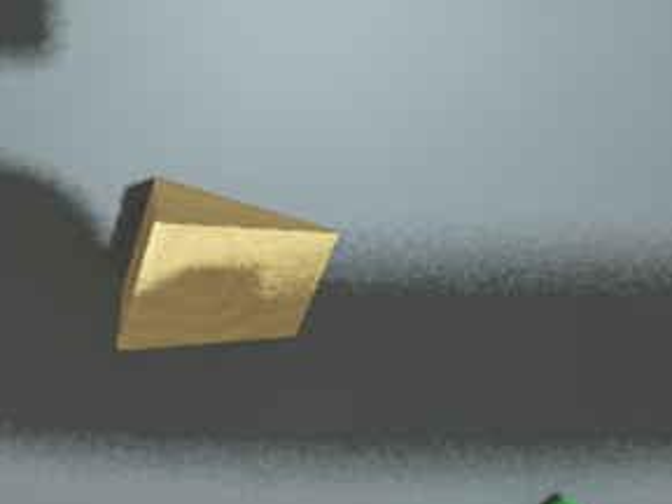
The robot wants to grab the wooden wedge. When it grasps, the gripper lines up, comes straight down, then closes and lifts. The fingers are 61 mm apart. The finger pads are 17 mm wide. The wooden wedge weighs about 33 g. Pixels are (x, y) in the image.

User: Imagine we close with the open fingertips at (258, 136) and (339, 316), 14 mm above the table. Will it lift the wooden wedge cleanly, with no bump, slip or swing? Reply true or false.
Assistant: false
